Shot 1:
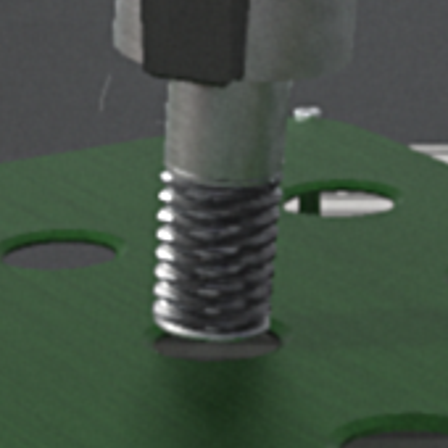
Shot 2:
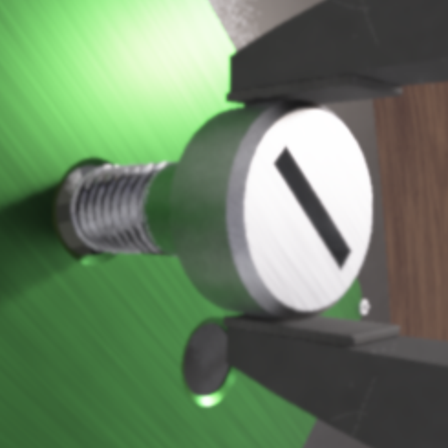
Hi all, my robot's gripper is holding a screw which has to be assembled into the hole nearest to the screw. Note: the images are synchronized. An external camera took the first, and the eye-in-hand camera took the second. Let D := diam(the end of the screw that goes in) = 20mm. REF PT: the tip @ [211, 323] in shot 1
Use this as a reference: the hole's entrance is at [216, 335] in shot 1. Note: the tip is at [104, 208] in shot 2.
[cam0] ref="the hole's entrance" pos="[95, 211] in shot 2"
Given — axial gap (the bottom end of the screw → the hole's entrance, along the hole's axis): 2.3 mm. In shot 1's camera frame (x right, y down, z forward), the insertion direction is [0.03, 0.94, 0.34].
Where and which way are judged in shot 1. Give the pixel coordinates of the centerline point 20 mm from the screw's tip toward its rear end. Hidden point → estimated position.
[220, 208]
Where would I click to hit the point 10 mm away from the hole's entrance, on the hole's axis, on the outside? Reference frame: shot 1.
[214, 278]
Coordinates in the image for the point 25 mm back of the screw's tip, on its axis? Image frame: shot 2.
[172, 209]
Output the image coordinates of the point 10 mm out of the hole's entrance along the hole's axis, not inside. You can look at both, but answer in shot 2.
[124, 211]
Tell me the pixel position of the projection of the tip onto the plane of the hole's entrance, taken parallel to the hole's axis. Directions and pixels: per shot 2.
[97, 208]
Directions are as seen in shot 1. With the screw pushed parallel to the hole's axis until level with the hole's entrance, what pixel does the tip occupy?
[211, 336]
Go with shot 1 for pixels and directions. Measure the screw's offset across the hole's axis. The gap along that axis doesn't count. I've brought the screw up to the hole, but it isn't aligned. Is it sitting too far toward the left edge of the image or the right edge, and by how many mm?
The left edge, 1 mm
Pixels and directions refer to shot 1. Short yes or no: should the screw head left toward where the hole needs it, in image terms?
No
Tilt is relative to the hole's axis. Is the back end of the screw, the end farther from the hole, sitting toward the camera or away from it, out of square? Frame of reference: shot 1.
Toward the camera
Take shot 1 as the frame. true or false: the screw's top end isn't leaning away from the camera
true
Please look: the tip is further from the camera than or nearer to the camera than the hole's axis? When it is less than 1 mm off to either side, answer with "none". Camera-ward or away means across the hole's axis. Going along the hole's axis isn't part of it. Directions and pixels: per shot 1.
none
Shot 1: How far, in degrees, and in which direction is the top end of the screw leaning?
6° to the right
